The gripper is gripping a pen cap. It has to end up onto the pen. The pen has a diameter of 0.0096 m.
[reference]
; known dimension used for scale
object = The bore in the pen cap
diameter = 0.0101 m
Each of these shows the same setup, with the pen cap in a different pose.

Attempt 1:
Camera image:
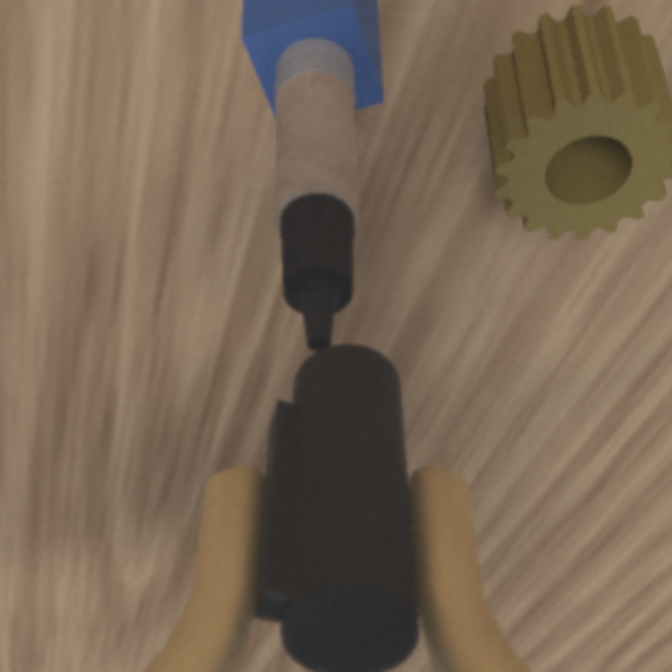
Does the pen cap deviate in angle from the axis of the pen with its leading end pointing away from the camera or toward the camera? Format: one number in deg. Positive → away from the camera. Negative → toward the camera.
16
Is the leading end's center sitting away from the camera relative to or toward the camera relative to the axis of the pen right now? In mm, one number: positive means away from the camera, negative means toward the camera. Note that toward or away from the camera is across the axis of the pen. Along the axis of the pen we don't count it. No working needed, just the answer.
1.8
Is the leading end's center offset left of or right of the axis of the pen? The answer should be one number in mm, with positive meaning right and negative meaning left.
3.2

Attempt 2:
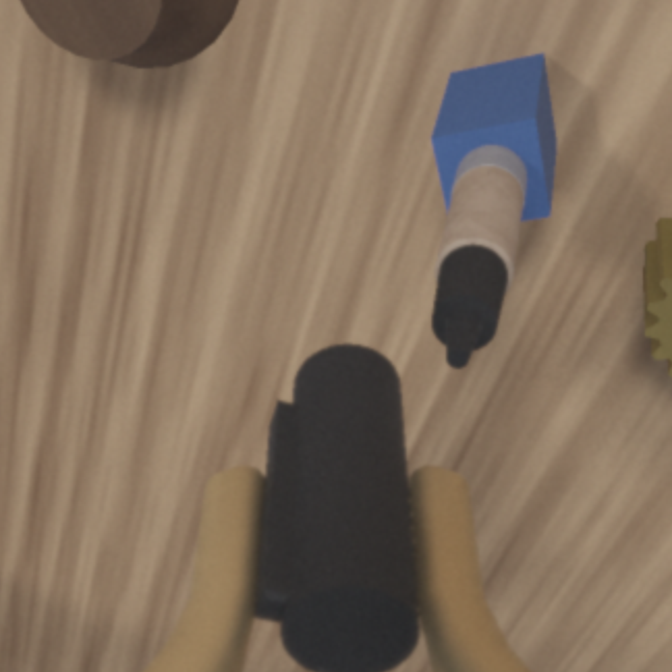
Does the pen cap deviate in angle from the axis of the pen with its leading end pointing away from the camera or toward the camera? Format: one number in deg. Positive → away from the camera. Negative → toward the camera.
2
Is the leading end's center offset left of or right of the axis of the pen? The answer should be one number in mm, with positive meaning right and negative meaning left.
-12.2
